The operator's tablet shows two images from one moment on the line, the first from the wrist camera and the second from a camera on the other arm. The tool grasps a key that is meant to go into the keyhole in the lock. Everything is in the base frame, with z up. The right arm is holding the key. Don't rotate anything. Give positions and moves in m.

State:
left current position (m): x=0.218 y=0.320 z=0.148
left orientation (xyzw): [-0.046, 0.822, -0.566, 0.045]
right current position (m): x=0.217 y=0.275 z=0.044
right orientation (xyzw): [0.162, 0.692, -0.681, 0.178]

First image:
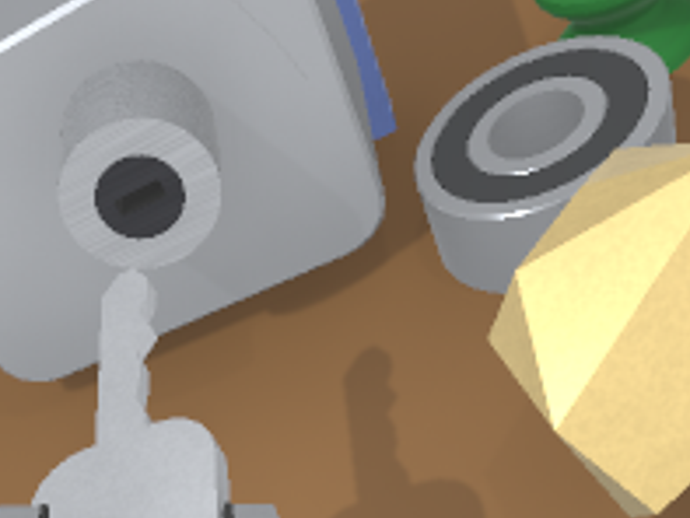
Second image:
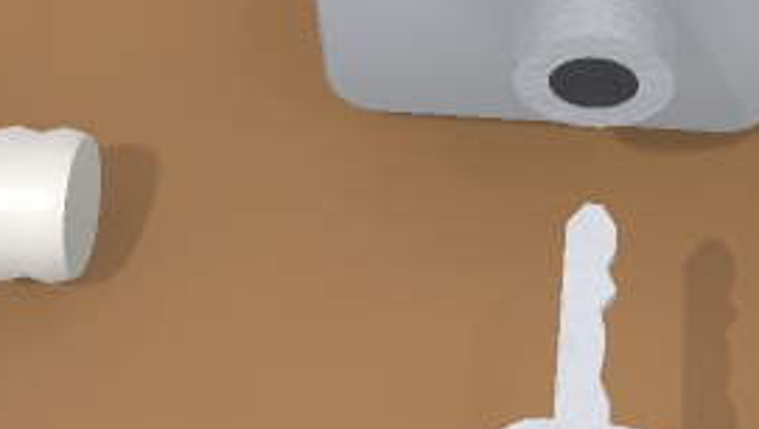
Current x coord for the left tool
0.218
